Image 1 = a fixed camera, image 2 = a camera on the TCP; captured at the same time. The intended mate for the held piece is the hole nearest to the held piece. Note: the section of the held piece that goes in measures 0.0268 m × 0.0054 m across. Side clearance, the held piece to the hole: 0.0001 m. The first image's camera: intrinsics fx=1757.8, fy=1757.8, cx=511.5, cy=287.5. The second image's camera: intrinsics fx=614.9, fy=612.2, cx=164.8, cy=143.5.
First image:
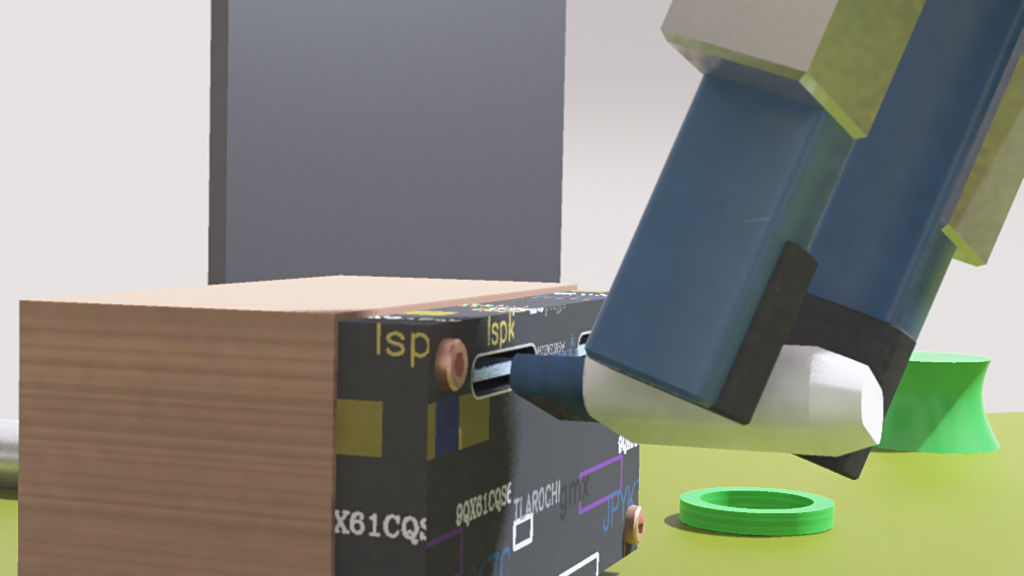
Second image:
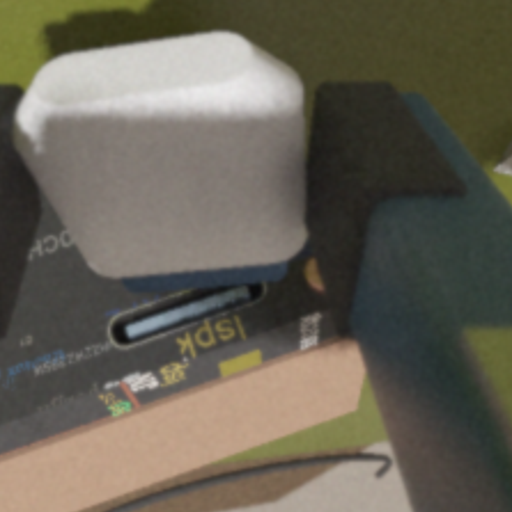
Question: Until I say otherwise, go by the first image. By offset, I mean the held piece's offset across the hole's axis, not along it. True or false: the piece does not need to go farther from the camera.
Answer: False

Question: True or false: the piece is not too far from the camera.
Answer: True

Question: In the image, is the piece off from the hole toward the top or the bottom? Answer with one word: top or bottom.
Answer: bottom

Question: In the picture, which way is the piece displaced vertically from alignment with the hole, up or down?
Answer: Down
